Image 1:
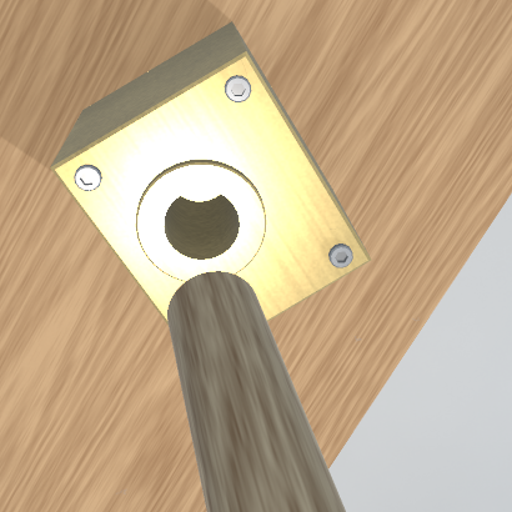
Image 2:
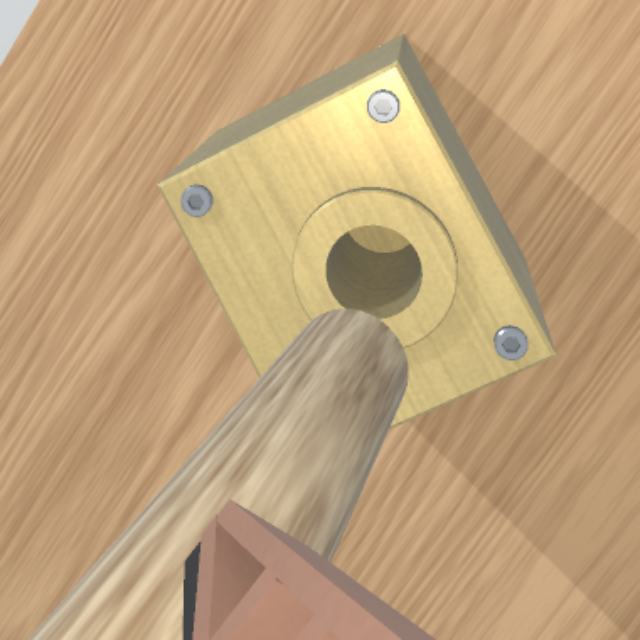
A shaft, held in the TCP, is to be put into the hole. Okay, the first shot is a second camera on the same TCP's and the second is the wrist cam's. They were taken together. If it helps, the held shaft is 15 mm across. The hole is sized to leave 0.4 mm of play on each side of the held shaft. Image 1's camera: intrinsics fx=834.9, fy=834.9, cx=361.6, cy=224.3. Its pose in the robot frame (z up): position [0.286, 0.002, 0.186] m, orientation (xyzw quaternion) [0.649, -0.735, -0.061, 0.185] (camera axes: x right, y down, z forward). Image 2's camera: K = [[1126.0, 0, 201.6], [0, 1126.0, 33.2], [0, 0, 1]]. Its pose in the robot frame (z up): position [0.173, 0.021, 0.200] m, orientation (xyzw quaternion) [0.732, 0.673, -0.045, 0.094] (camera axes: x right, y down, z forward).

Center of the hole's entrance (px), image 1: [202, 225]
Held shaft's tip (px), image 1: [213, 311]
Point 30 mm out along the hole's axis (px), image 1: [204, 279]
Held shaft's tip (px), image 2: [349, 367]
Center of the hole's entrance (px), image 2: [373, 272]
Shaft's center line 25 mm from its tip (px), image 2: [307, 432]
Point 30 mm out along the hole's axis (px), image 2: [364, 333]
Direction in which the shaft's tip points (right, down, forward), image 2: [0.30, 0.00, 0.95]
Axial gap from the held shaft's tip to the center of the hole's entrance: 43.5 mm
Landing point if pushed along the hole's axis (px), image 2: [366, 271]
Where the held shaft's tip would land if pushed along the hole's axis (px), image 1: [207, 225]
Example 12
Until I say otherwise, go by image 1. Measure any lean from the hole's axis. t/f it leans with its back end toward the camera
false
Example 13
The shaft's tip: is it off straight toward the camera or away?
Toward, by 4°.
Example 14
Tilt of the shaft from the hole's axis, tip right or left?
Left
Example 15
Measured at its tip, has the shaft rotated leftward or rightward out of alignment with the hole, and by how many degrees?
Leftward, 7°
